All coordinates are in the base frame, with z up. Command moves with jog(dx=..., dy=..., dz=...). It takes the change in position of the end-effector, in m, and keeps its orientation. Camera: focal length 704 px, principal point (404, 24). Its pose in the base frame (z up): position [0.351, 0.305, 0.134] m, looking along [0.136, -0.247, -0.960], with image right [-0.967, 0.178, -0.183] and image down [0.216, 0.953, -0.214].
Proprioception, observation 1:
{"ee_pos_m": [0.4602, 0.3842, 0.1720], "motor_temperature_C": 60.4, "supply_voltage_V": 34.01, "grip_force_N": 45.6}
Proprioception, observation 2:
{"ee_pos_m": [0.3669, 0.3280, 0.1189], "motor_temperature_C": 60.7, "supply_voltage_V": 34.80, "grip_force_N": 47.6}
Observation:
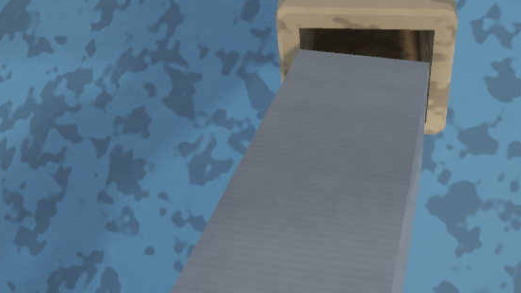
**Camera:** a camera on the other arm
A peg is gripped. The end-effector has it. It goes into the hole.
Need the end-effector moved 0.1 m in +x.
jog(dx=0.1000, dy=0.0000, dz=0.0000)
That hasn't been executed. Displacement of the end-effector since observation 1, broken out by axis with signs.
[-0.0933, -0.0562, -0.0531]
